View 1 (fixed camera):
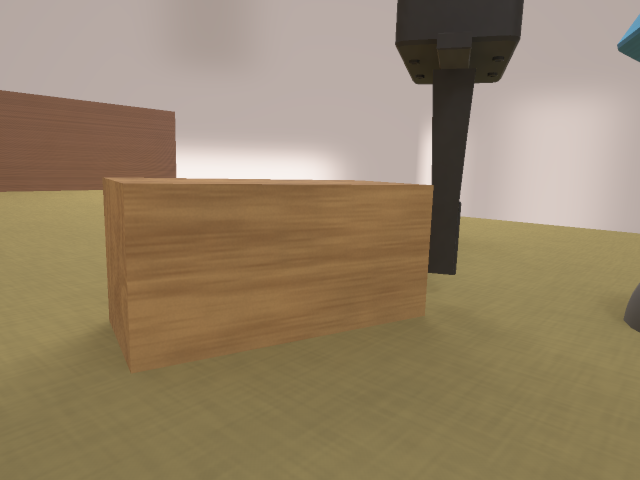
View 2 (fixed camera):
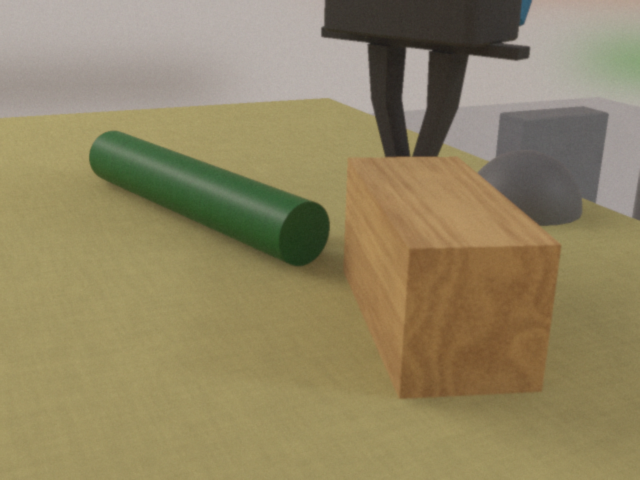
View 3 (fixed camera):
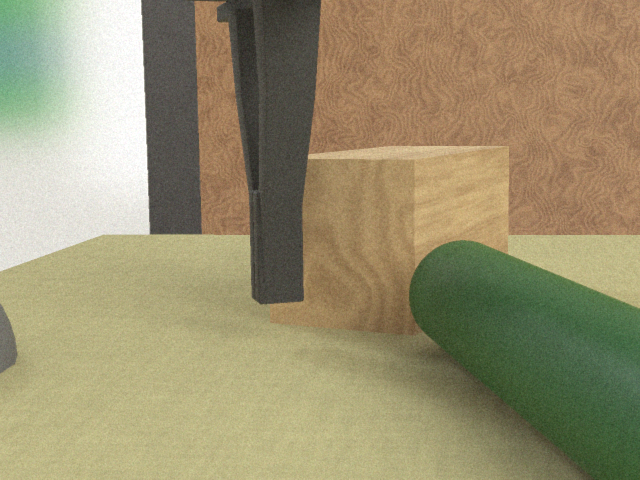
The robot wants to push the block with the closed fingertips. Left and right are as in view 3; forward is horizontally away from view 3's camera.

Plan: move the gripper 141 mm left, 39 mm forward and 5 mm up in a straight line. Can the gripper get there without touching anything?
Yes.
